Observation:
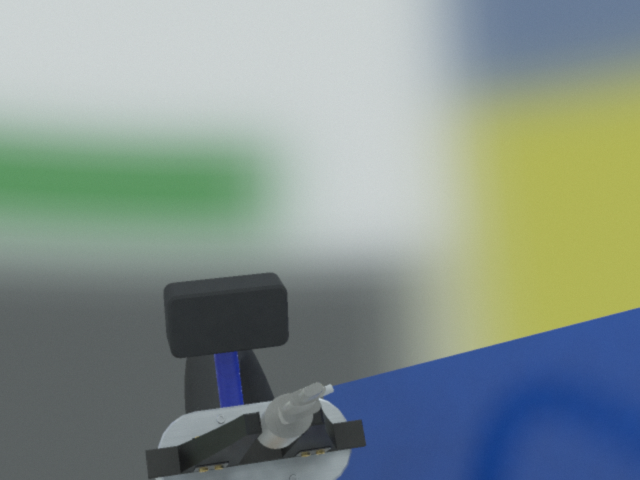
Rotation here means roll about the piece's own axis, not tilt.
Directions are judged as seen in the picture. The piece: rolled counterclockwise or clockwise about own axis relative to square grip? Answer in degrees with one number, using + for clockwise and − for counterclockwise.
-15
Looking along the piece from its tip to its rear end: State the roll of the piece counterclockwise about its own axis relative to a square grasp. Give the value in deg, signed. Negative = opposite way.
15
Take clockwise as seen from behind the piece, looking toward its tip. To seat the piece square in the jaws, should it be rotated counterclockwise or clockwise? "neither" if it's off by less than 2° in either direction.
Counterclockwise
